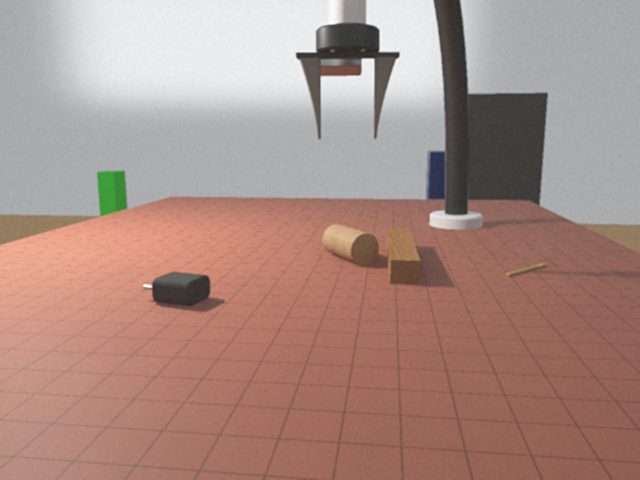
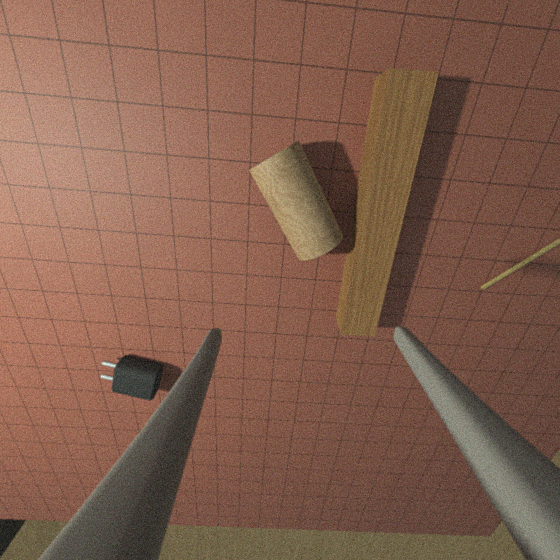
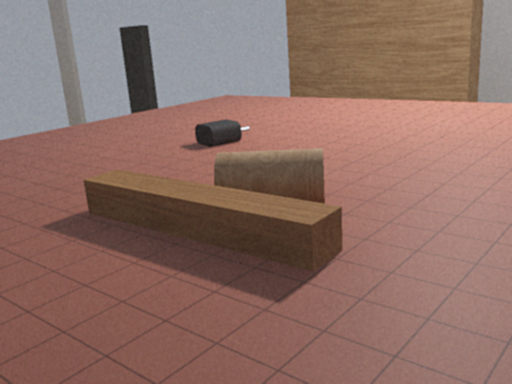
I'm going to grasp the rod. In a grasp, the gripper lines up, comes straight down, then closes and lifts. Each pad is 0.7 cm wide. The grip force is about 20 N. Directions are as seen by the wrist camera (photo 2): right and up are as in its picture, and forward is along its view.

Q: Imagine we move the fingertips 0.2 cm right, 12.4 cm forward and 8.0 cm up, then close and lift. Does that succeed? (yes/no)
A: yes

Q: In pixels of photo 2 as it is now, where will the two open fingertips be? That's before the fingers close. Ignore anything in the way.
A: (256, 205) and (333, 204)

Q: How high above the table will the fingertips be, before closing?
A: 0.6 cm

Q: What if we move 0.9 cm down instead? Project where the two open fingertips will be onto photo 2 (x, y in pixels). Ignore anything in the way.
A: (221, 359) and (394, 358)

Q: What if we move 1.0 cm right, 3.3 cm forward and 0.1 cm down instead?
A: (258, 323) and (387, 321)

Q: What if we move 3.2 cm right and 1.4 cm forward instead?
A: (306, 327) and (456, 326)

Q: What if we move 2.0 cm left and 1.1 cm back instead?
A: (150, 341) and (345, 339)

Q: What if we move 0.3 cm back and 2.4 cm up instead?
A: (219, 267) and (398, 266)

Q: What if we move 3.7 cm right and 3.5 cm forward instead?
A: (313, 320) and (441, 318)
